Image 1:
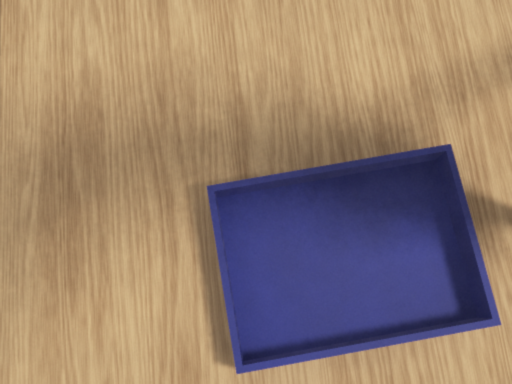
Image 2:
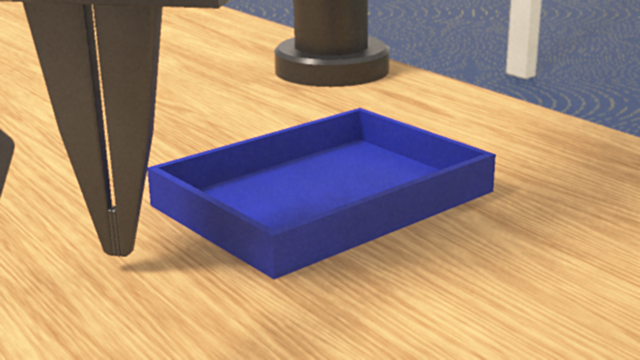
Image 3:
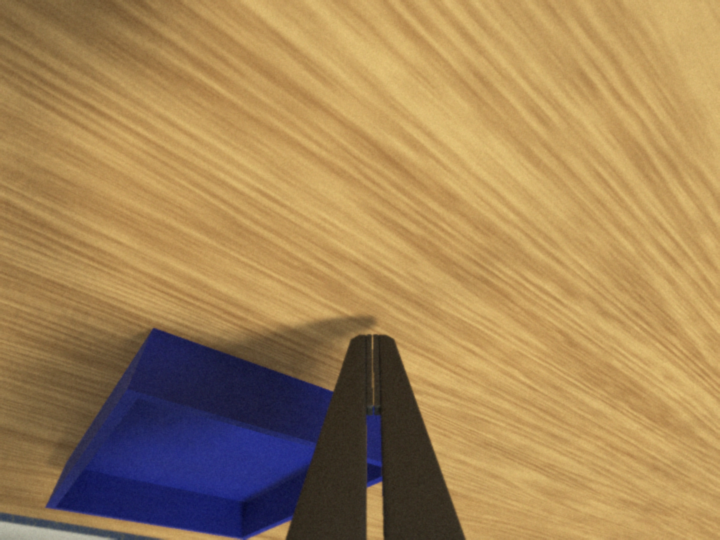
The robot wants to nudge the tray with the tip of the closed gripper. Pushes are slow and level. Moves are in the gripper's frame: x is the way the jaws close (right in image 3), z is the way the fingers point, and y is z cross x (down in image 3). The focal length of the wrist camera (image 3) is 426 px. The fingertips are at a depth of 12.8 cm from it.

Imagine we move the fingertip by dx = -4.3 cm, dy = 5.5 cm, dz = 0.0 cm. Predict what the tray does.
It slides along with almost no turn.

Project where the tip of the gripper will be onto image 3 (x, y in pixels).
[264, 420]

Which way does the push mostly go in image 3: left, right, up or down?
left

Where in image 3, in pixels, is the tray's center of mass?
[215, 455]
